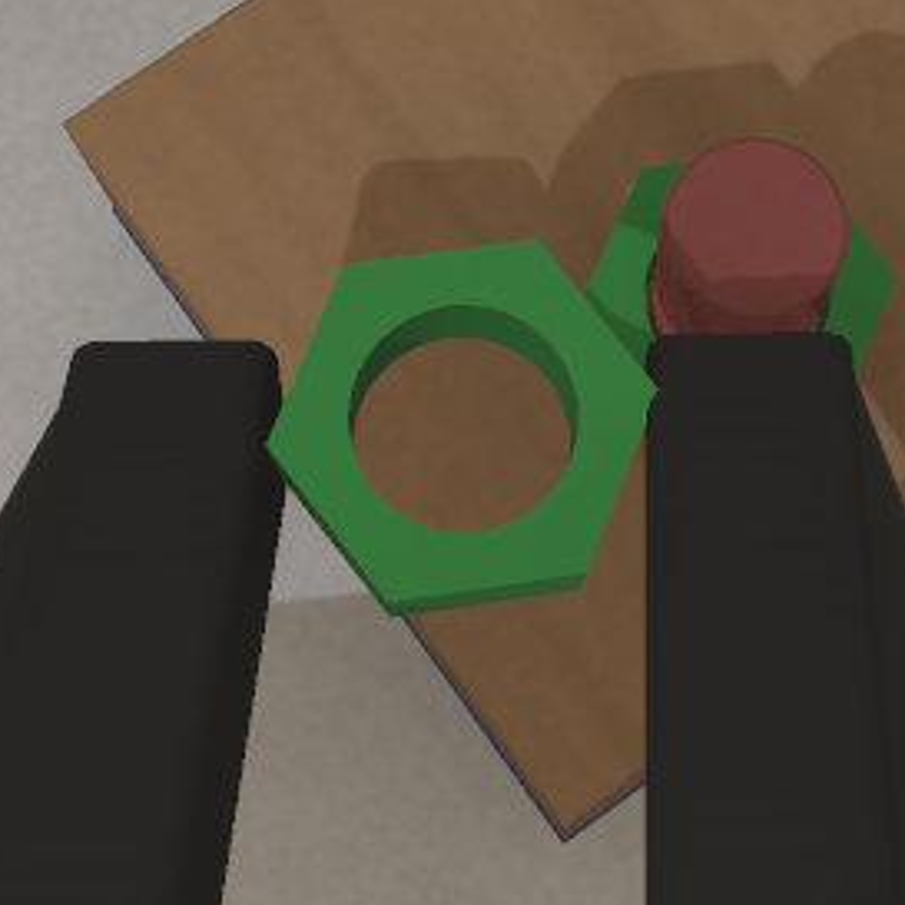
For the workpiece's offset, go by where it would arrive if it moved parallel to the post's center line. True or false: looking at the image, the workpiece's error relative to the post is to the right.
False

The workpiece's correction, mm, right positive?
11.9 mm

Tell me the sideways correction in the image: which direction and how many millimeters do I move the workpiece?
Right, 11.9 mm

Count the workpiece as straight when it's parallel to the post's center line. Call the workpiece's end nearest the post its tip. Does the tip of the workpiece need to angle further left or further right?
Further right

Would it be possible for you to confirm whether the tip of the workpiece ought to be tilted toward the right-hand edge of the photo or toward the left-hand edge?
It ought to be tilted toward the right-hand edge.

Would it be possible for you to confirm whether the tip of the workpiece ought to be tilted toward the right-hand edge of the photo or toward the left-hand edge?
It ought to be tilted toward the right-hand edge.

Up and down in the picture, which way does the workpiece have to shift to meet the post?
Up

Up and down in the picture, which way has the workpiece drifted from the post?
Down
